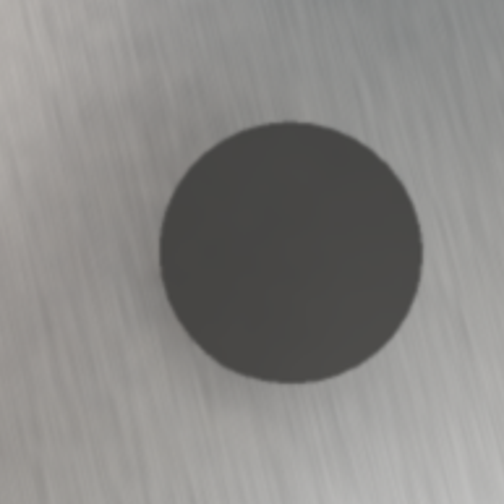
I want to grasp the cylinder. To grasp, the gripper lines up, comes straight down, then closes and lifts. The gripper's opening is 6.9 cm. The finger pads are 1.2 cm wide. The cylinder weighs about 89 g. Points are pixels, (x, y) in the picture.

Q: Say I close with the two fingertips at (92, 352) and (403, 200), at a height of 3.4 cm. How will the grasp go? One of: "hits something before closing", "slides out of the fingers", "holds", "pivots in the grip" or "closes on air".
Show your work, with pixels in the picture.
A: Way in: clear.
The fingers overlap it by 2.3 cm from their tips.
Width at the pads: 4.6 cm
Once gripped, the pads press on it head-on.
Weight: about 89 g
Center of mass: (281, 267), 0.1 cm horizontally from the middle of where it's gripped
The pads can hold that.
Answer: holds
